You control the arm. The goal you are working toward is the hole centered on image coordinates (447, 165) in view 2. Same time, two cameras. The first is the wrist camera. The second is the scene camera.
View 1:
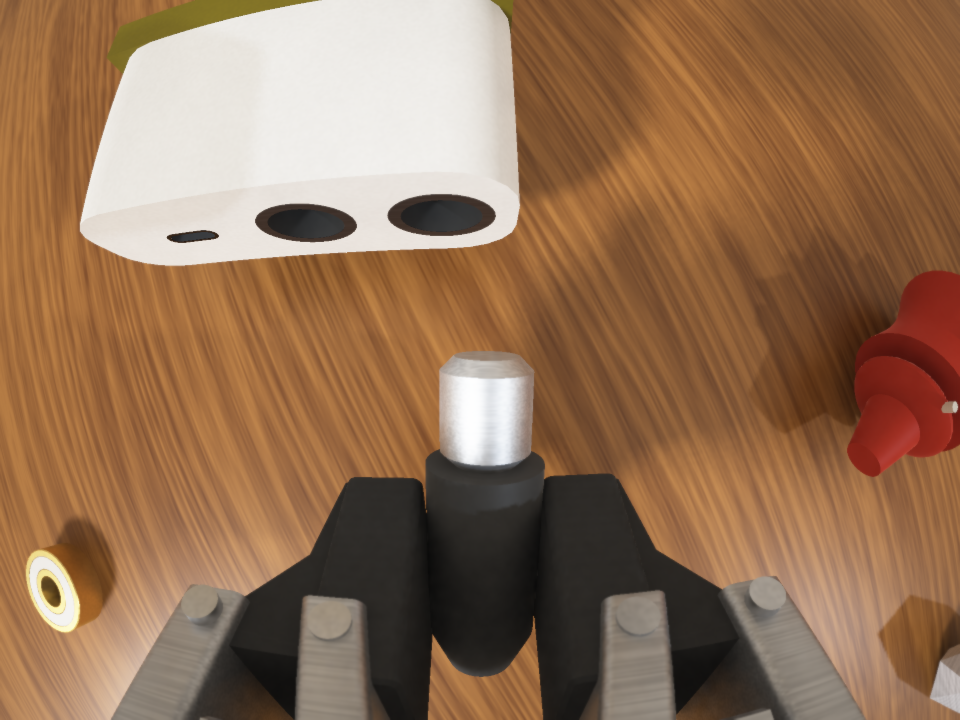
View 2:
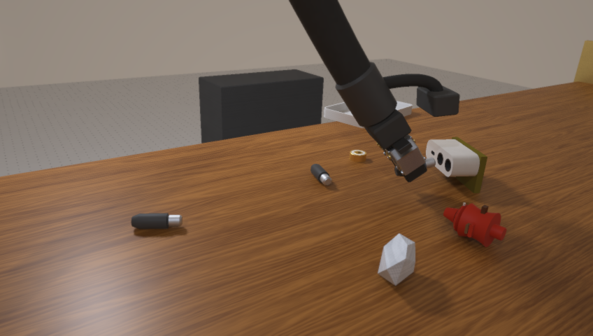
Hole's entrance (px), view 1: [441, 216]
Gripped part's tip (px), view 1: [487, 355]
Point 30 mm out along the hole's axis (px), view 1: [441, 420]
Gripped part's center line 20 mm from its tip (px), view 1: [484, 502]
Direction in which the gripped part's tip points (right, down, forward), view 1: [0.02, -0.99, -0.16]
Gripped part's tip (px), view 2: [434, 161]
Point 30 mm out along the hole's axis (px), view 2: [424, 165]
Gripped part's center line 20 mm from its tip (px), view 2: [418, 165]
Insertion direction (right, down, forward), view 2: [0.99, -0.02, 0.15]
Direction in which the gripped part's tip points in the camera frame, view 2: [0.97, -0.26, 0.02]
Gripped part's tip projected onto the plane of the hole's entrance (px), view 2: [451, 161]
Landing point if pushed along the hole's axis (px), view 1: [484, 193]
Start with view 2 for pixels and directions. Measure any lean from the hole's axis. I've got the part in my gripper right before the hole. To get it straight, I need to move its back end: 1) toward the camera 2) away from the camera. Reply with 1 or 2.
1
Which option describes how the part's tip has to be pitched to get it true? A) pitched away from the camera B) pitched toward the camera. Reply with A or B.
A
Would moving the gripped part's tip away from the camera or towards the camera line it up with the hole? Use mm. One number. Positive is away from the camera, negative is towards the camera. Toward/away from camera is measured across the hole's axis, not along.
9
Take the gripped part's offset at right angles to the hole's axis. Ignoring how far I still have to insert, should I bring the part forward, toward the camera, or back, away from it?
I should bring it back.
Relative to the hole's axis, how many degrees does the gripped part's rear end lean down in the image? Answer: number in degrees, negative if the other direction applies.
14
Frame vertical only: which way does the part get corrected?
Toward the bottom
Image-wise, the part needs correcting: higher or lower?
Lower
